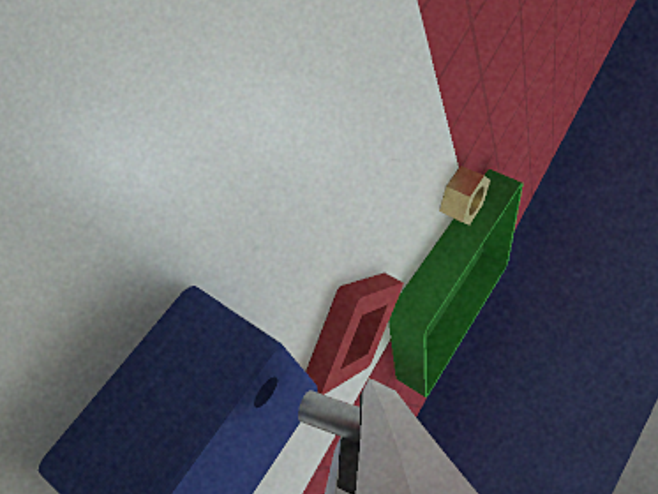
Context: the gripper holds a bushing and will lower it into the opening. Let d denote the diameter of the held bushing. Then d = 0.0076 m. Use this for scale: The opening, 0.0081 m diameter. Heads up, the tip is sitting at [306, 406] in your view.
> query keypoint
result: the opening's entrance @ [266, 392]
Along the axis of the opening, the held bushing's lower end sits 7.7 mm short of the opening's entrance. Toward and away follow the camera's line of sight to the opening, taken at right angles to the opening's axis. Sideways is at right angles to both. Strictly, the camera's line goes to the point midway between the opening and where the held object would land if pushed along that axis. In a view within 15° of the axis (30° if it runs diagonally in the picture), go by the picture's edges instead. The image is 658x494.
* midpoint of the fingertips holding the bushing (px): [365, 417]
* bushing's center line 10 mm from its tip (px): [342, 419]
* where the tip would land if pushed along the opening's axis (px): [282, 389]
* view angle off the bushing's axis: 65 degrees
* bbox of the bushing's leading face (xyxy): [298, 390, 314, 422]
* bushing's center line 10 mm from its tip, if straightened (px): [339, 429]
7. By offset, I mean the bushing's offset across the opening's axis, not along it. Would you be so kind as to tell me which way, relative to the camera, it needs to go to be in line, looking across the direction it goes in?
Toward the camera
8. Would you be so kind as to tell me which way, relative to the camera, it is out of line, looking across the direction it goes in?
Away from the camera
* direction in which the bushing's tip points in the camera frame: [-0.90, -0.15, 0.41]
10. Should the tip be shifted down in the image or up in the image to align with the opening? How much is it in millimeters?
down, 2.8 mm
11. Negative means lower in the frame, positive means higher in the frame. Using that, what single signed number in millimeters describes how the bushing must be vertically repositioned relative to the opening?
-2.8 mm
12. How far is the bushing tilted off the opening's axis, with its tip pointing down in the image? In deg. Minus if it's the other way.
13
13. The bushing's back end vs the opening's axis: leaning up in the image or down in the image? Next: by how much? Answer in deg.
up, 13 degrees
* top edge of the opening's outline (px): [276, 377]
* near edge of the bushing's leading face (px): [300, 402]
